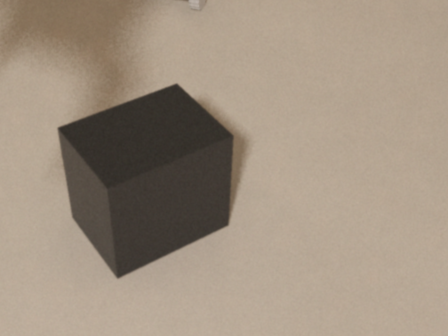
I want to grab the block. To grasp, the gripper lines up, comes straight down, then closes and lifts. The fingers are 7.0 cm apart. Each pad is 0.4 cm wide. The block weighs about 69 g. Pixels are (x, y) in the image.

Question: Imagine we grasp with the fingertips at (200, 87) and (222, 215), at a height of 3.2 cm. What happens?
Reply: It slips out as the fingers close.
